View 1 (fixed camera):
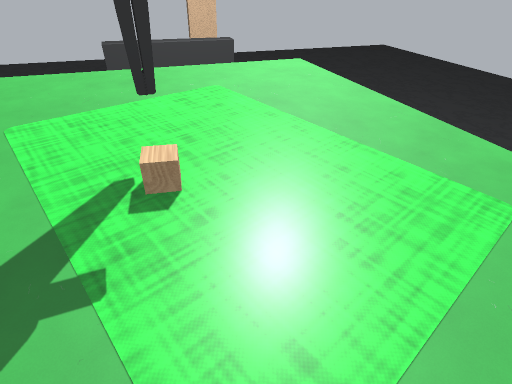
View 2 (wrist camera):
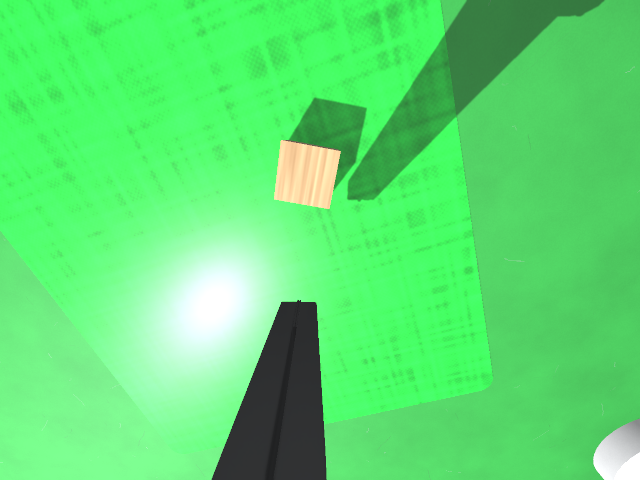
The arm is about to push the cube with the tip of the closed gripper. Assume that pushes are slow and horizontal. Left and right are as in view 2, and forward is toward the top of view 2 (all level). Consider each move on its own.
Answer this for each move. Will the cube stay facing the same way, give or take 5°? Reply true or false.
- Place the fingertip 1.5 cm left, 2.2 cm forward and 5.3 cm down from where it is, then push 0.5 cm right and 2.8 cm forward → false
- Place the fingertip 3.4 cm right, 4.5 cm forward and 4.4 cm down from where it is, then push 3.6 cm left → false
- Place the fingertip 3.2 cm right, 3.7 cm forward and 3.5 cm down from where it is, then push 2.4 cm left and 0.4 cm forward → false
